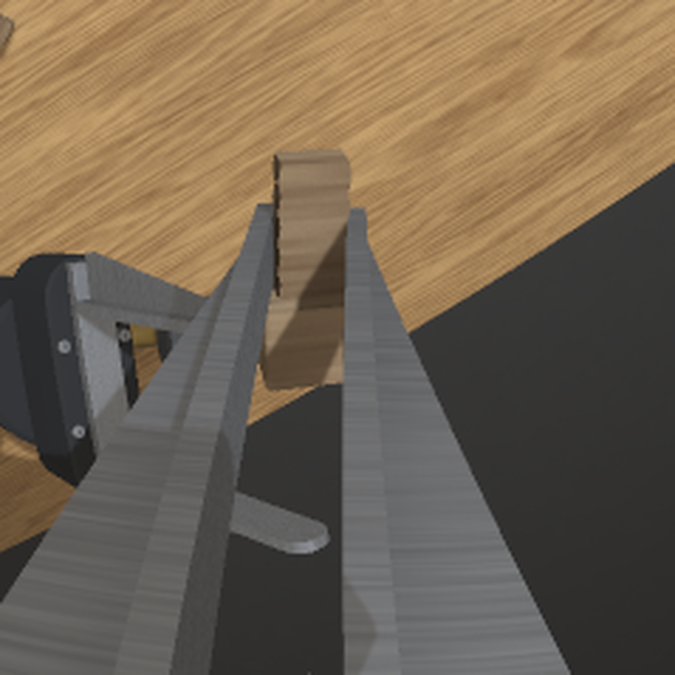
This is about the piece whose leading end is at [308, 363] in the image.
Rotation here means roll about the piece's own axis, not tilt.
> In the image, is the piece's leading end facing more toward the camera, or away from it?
away
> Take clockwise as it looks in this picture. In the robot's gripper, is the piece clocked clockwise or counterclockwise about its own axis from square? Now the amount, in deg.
counterclockwise, 15°
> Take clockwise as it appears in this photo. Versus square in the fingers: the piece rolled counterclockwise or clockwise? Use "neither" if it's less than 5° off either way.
counterclockwise
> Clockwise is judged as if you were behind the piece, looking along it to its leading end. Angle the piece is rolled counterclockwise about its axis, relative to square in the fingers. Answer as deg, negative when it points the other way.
+15
